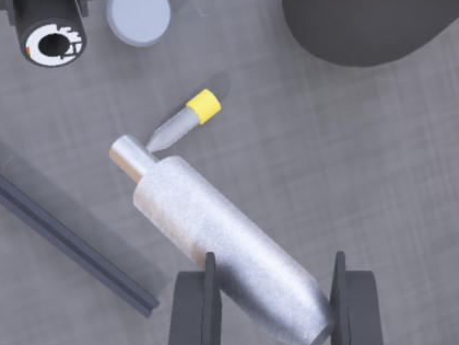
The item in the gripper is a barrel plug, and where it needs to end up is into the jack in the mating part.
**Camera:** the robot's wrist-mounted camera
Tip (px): (119, 144)
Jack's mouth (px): (54, 45)
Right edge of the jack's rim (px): (70, 41)
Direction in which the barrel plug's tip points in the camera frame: [-0.71, -0.60, 0.37]
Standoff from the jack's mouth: 28.3 mm
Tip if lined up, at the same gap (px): (82, 155)
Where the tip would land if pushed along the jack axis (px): (86, 36)

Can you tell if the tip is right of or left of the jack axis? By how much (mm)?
Right, 6.4 mm

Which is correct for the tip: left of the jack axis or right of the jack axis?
Right

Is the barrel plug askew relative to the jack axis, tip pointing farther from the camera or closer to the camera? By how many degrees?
Closer, 2°

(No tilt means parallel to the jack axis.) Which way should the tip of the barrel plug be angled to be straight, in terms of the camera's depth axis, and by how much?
Away from the camera, 2°

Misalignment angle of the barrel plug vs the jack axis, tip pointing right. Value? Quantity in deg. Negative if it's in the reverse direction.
-25

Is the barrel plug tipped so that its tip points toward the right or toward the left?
Its tip points toward the left.
